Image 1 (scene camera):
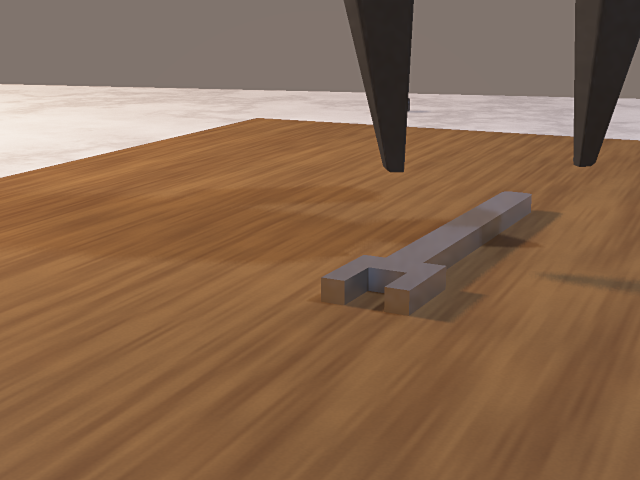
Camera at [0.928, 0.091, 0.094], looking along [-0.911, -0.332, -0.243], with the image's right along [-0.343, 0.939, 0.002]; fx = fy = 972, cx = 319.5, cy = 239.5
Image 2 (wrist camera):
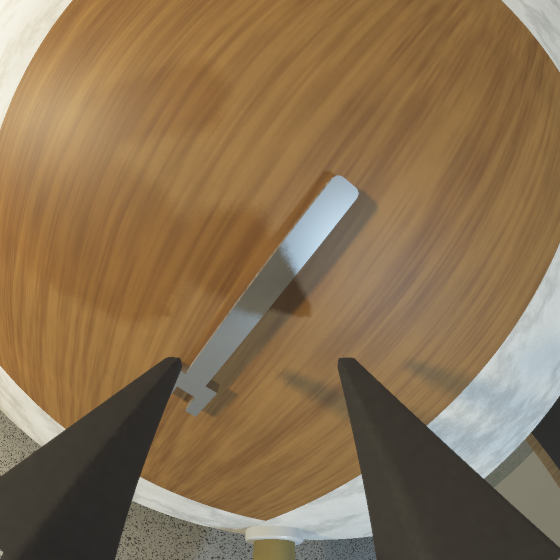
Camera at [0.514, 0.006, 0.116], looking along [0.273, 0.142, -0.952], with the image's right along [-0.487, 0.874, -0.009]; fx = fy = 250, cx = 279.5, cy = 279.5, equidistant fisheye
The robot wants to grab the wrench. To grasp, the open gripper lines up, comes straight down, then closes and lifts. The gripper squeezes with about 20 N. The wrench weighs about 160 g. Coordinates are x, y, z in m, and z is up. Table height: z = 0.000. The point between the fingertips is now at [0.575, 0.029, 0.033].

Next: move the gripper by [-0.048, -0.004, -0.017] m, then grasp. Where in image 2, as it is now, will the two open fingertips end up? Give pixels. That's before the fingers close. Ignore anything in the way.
[224, 253] and [382, 250]

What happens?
The fingers miss it, and close on air.
